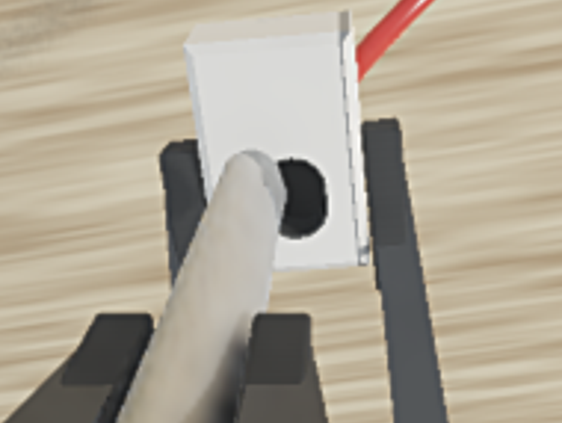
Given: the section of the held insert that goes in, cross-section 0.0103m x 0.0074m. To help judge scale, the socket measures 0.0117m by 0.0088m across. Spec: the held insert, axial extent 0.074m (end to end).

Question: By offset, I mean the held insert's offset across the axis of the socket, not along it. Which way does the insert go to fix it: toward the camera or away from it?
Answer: Away from the camera, 4.2 mm.

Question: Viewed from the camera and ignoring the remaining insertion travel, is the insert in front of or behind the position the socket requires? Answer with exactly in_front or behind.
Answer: in_front

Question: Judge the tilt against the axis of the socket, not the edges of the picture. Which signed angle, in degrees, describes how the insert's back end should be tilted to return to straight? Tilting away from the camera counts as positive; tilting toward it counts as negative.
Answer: -4°

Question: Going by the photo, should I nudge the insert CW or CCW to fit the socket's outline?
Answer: Nudge it 10° CW.

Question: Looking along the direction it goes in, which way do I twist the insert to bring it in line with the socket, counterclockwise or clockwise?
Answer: Twist it 10° clockwise.

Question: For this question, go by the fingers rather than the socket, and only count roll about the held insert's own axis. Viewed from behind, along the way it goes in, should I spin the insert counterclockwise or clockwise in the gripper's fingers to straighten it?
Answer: clockwise

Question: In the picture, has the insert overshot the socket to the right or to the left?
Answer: It has overshot to the left.
